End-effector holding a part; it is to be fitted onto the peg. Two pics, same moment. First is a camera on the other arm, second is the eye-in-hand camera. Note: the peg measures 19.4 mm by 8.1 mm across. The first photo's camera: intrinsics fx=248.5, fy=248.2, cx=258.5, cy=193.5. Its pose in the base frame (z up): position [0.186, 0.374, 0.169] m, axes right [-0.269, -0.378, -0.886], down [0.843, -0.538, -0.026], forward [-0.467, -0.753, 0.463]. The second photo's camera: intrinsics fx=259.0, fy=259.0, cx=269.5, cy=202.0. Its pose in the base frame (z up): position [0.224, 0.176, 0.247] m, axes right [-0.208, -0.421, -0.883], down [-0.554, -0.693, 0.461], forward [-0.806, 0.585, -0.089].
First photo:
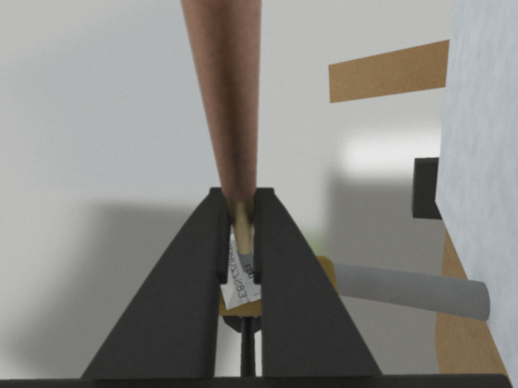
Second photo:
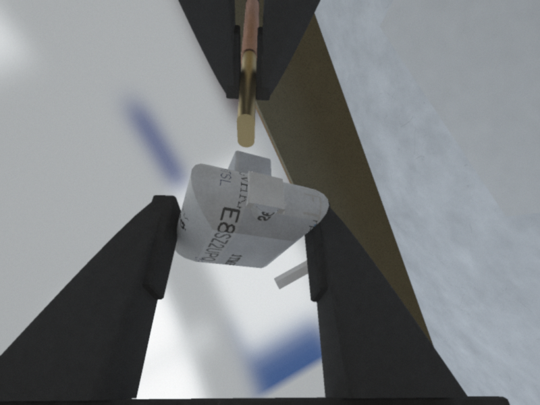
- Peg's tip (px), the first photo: [244, 234]
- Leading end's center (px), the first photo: [246, 256]
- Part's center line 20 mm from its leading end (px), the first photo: [247, 263]
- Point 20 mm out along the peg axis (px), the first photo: [245, 246]
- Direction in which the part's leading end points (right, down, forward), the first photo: [0.00, -0.44, -0.90]
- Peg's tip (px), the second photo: [246, 131]
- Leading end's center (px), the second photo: [243, 174]
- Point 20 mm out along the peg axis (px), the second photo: [244, 163]
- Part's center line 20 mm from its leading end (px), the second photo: [242, 219]
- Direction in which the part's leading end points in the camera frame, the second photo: [-0.03, -0.85, 0.53]
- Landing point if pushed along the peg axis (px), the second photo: [246, 126]
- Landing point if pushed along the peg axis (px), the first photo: [244, 241]
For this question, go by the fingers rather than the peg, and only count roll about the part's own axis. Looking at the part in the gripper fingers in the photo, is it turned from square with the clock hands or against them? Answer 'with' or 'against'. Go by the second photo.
with
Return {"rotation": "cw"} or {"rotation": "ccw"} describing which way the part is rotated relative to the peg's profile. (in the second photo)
{"rotation": "cw"}
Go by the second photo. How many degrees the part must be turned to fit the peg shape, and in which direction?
19° counterclockwise
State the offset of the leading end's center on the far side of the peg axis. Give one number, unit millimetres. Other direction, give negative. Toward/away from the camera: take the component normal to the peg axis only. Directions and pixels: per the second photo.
-3.3
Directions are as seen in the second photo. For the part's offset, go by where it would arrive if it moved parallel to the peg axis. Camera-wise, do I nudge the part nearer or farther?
farther
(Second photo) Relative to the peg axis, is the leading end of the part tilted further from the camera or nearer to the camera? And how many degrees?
Nearer, 2°
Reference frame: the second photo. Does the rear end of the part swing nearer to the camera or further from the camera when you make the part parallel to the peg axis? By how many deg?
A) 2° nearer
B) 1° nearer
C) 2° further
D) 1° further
A
